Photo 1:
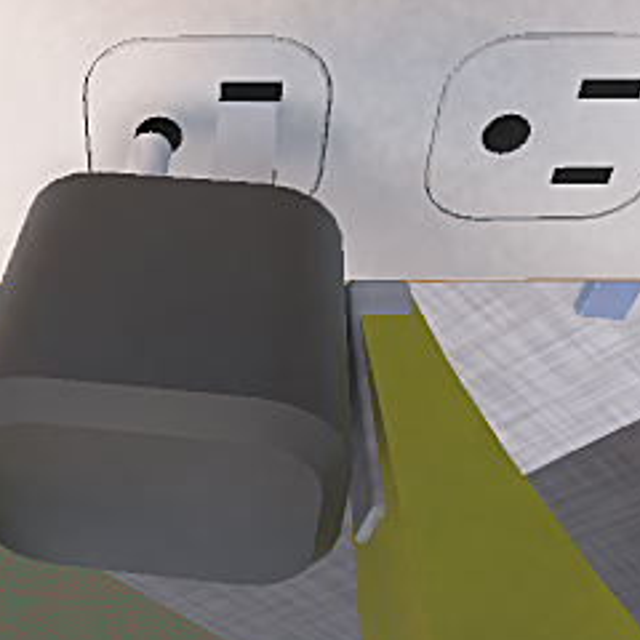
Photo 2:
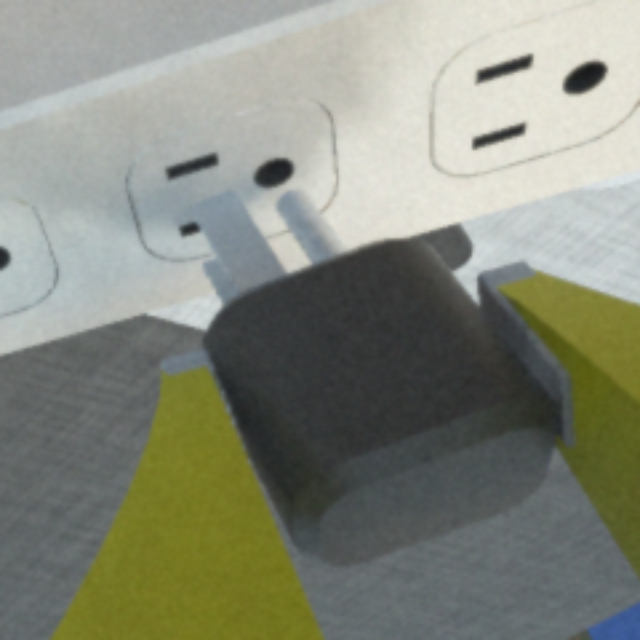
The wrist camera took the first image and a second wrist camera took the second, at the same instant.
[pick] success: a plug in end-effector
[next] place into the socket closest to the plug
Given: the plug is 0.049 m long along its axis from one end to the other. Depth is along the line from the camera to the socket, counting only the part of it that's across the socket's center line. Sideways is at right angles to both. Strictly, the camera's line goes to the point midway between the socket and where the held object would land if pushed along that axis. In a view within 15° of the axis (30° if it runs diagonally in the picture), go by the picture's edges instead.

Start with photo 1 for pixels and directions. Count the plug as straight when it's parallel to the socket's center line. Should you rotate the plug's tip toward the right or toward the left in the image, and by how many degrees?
Toward the left, 7°

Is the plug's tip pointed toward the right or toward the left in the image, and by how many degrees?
Toward the right, 7°

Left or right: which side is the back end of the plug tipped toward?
Left

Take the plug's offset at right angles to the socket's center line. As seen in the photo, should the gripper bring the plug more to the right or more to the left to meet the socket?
It should bring it more to the right.

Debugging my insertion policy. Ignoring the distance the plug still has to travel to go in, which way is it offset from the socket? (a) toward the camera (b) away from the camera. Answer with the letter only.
a
